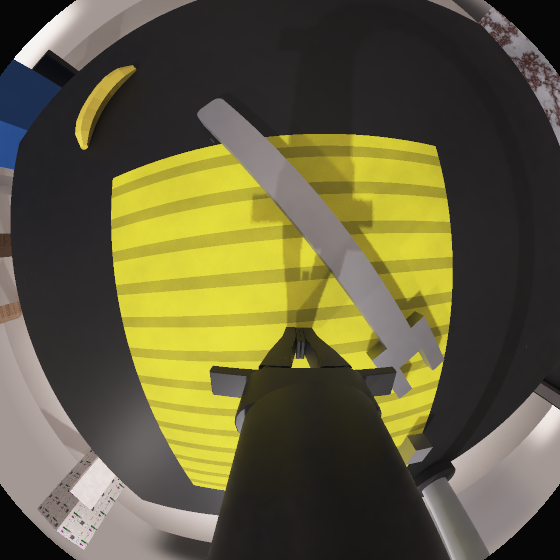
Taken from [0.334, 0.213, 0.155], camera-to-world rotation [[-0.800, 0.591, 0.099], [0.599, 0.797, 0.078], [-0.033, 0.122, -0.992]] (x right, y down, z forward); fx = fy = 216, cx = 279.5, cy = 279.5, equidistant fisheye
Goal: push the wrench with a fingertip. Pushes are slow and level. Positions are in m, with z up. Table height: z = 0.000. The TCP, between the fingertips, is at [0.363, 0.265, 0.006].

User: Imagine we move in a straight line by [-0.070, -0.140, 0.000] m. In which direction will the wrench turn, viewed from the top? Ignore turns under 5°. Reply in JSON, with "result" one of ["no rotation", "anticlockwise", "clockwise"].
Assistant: {"result": "clockwise"}

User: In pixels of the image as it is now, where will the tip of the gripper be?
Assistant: [260, 131]
